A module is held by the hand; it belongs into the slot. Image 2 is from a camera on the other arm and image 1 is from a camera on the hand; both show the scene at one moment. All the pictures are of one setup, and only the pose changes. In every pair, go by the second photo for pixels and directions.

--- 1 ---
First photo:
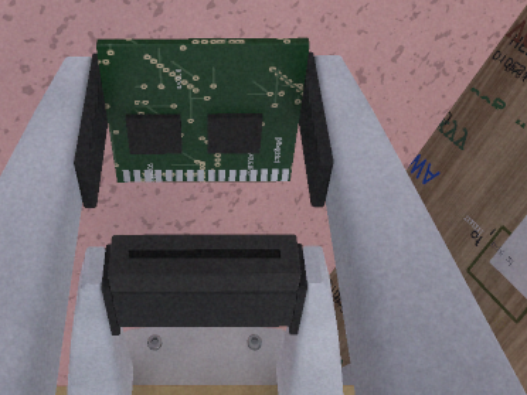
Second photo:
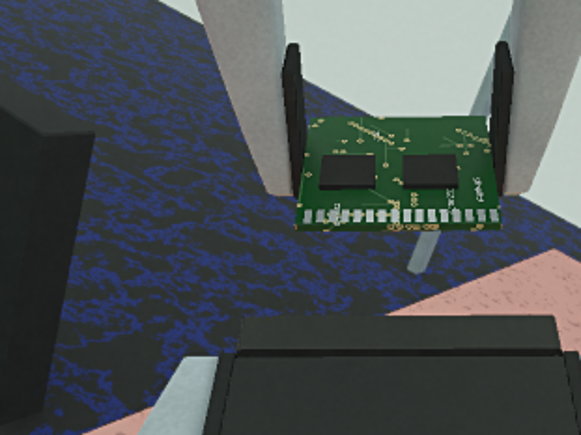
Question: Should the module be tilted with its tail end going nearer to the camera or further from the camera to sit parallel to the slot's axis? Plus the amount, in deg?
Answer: 0.0°

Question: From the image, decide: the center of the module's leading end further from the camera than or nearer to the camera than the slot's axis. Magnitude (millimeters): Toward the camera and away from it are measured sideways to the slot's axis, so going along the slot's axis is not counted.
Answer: 0.0 mm

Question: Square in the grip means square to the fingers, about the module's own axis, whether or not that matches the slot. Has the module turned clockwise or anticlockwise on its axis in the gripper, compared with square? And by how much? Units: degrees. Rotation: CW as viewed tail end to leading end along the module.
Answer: 0.0°

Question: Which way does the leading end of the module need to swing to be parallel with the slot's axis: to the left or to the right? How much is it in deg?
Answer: 0.0°
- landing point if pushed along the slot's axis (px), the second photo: (398, 342)
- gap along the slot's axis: 27.4 mm

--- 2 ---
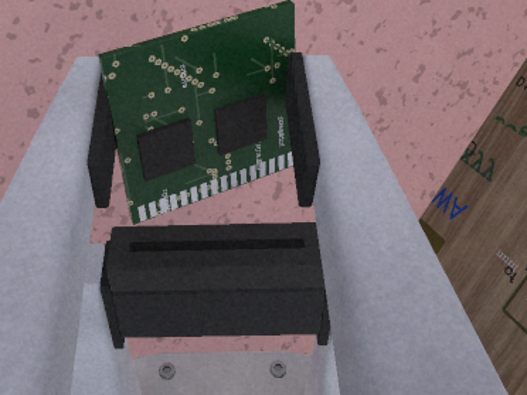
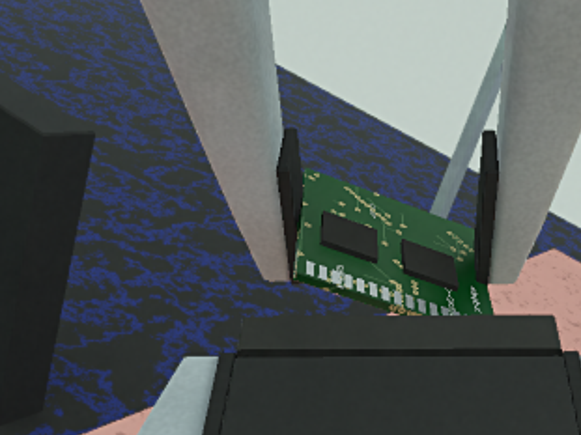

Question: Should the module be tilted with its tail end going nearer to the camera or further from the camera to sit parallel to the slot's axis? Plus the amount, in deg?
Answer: nearer, 6.1°

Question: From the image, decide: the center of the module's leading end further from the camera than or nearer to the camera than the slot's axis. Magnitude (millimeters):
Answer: further, 3.8 mm

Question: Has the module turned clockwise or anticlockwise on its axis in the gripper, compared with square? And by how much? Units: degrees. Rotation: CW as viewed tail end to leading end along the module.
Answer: anticlockwise, 23.2°

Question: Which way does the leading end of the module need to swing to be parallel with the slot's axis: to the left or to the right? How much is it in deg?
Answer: left, 2.5°
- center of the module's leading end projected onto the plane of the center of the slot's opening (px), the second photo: (399, 362)
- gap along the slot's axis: 11.1 mm
